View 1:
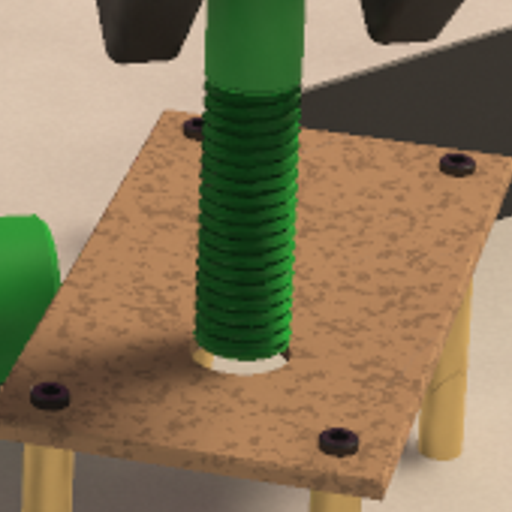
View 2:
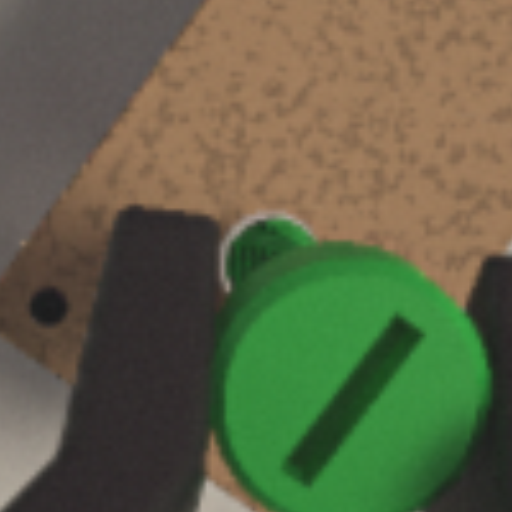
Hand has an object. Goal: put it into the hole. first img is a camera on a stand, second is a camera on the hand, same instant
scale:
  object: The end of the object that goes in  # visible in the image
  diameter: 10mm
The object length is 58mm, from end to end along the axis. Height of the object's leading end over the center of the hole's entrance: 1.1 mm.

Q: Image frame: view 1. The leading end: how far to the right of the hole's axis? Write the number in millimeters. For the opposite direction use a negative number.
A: 0.2
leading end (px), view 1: (242, 340)
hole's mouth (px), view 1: (239, 349)
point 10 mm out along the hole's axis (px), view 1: (243, 260)
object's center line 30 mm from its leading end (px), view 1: (253, 66)
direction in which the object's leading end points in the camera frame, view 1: [-0.01, 0.95, 0.32]
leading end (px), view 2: (273, 265)
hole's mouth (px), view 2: (270, 262)
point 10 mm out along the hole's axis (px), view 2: (279, 279)
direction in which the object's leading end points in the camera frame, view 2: [-0.11, -0.18, 0.98]
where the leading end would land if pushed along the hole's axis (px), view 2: (272, 263)
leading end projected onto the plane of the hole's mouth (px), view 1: (241, 350)
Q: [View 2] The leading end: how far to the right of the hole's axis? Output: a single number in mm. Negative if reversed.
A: 0.2
